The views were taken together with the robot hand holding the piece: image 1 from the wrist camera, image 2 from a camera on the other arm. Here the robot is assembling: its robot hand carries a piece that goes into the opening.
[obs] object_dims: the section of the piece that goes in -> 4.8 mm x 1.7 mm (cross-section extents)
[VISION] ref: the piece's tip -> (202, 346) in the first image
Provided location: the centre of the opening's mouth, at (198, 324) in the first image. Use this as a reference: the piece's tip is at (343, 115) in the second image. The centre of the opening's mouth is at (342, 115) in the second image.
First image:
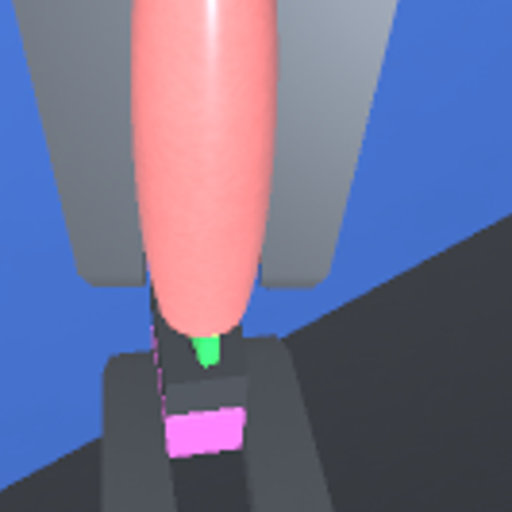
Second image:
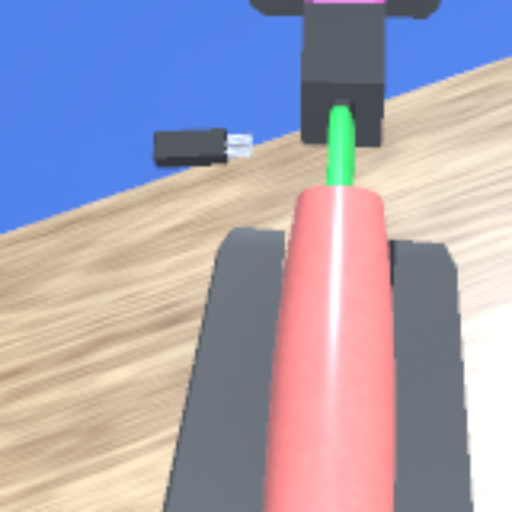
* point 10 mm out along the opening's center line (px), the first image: (200, 281)
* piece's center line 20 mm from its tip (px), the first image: (203, 217)
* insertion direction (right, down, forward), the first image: [0.01, 0.33, 0.95]
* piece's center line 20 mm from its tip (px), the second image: (334, 334)
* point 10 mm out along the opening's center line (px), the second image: (340, 210)
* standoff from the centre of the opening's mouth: 2 mm
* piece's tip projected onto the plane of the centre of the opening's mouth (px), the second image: (343, 98)
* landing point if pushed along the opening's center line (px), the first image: (202, 353)
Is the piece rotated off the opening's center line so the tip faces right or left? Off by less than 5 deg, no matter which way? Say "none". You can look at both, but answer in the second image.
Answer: none
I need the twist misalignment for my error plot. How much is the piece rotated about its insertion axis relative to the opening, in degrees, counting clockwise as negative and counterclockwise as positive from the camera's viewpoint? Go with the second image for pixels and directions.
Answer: 10.2°
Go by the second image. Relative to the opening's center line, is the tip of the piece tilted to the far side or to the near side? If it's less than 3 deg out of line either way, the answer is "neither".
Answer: near side
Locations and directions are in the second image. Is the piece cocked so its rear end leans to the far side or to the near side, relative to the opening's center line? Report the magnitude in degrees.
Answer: 9.9 deg to the far side
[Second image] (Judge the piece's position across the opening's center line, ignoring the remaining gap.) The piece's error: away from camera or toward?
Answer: Toward the camera.
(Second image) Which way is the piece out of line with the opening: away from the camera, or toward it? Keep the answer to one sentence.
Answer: It is out of line toward the camera.
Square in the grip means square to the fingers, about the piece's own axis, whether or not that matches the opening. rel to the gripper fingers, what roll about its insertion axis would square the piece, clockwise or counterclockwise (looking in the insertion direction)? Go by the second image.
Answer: clockwise
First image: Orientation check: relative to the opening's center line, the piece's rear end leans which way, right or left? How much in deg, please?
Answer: 0.8 deg left
